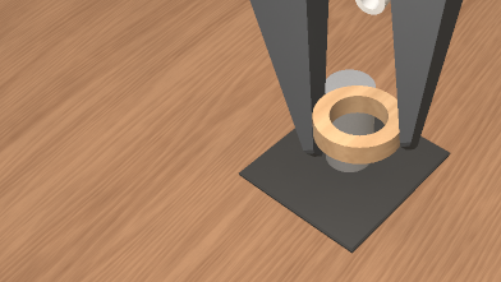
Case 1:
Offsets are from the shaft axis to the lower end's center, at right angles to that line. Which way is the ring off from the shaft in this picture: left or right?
right
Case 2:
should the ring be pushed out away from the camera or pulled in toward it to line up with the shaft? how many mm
pushed out away from the camera, 29 mm
